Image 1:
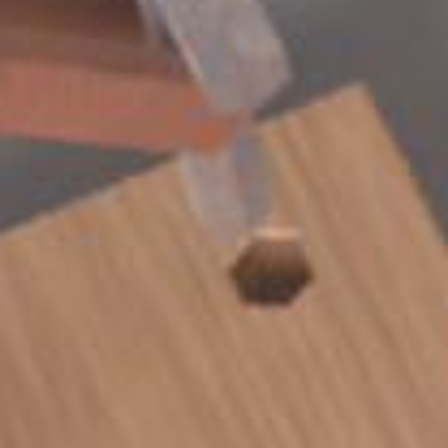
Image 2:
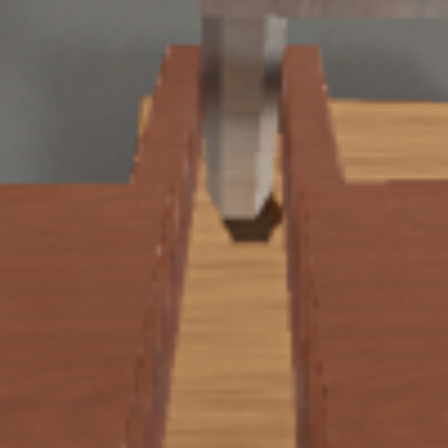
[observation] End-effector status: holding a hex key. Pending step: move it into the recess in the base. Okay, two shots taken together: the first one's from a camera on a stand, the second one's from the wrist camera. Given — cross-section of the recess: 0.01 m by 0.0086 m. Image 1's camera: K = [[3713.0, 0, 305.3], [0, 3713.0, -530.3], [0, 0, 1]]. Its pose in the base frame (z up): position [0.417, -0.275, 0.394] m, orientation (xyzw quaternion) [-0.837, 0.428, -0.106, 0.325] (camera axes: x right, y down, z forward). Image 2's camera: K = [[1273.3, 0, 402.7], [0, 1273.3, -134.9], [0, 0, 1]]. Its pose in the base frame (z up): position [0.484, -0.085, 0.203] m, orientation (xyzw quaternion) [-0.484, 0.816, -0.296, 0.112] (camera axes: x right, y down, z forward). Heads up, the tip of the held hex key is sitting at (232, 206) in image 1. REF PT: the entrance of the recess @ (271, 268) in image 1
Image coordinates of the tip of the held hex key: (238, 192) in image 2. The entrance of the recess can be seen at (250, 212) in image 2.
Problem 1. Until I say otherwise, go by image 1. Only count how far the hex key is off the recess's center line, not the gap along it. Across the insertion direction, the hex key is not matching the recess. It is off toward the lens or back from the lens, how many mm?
Back from the lens, 1.3 mm.

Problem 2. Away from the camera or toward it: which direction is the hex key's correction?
Toward the camera.

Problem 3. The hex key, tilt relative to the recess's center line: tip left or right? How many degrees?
0°

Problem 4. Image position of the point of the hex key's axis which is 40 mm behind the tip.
(188, 23)

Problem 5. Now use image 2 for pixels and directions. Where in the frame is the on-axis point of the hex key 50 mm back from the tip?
(244, 21)

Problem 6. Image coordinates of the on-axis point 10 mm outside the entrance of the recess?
(251, 186)

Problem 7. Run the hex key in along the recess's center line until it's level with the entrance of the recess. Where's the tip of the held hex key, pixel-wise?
(238, 226)

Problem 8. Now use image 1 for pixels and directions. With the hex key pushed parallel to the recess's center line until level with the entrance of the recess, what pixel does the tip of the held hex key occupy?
(246, 264)

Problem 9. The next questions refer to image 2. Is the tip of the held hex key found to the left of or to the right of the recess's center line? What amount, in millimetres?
Left, 1.8 mm

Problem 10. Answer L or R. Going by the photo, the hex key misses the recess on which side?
L
